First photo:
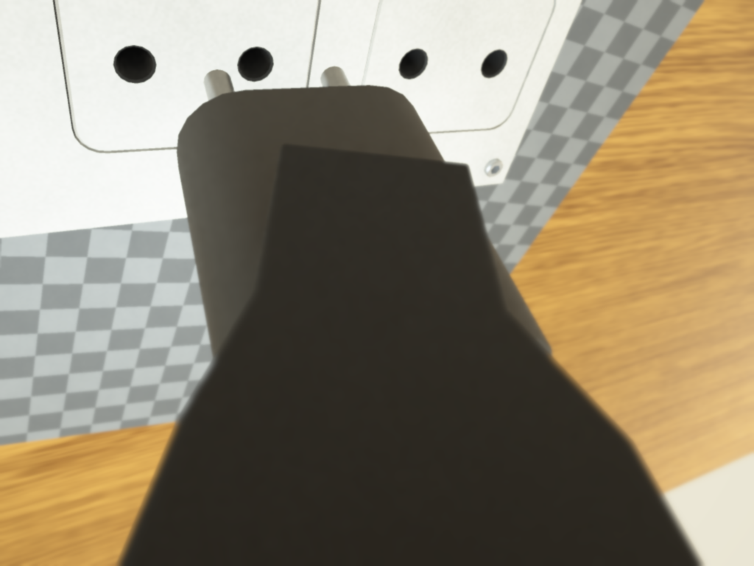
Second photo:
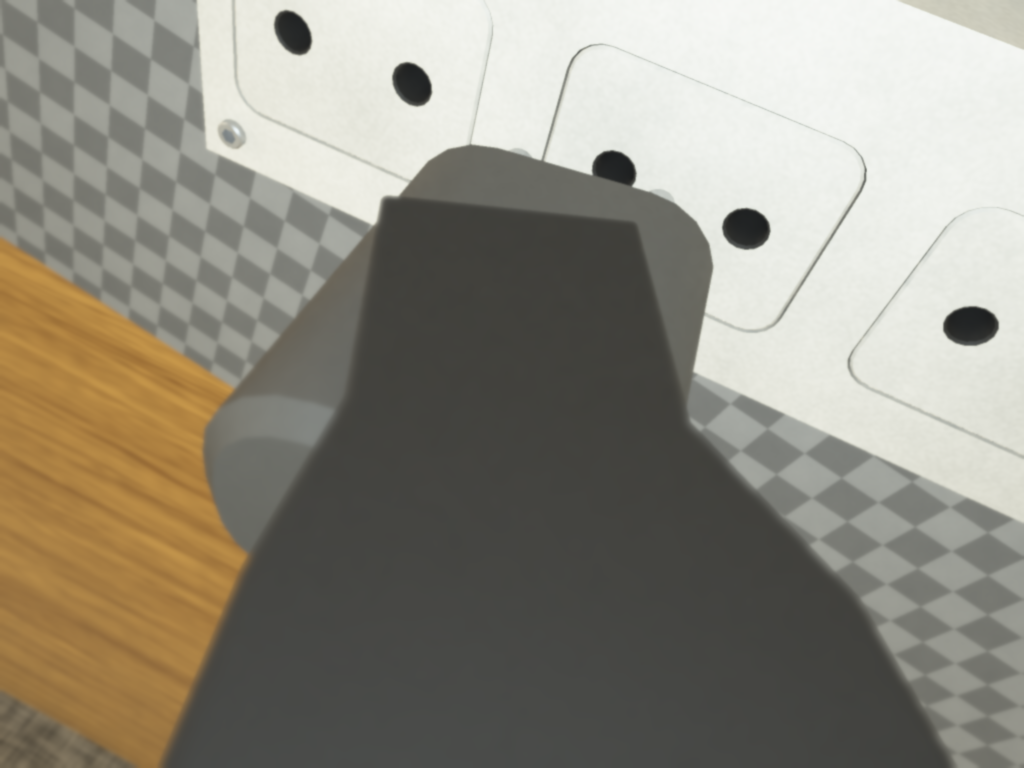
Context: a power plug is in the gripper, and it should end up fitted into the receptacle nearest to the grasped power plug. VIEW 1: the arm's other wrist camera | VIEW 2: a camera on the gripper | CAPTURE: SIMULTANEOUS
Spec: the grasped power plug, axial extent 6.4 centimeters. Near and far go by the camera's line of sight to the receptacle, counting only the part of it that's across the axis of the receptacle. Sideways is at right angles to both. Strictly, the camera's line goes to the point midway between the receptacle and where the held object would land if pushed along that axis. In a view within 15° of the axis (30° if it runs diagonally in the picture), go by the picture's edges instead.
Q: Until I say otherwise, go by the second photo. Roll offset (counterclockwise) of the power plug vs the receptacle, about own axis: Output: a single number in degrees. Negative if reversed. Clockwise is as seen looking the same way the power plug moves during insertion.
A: 5
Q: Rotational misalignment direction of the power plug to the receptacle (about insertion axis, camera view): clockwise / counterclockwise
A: counterclockwise
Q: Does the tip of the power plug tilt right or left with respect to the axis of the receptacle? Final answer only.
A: left
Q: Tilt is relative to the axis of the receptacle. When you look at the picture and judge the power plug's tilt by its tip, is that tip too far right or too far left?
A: The tip is too far left.
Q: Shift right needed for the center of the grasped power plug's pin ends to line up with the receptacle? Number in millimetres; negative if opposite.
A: 11.4
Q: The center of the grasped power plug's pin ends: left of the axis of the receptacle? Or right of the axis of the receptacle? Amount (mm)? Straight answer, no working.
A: left, 11.4 mm
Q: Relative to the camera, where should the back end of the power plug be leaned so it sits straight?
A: Away from the camera
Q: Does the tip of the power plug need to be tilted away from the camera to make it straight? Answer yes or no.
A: no
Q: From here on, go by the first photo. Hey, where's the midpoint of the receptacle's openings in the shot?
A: [197, 64]
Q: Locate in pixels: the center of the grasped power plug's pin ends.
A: [276, 77]
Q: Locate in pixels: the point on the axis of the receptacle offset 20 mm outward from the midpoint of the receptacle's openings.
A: [232, 133]
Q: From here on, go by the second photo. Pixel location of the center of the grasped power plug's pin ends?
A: [588, 182]
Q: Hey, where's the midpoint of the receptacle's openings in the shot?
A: [679, 200]
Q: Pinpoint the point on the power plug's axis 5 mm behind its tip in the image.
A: [580, 199]
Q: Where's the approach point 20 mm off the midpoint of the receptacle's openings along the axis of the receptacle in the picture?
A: [636, 282]
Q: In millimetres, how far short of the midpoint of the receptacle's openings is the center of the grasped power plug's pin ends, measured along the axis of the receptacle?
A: 4.6 mm
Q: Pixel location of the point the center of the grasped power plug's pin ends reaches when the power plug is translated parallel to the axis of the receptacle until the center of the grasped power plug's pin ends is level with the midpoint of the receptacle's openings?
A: [599, 166]
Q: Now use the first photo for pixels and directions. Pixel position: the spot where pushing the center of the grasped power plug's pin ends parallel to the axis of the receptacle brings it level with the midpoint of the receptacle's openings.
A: [267, 64]
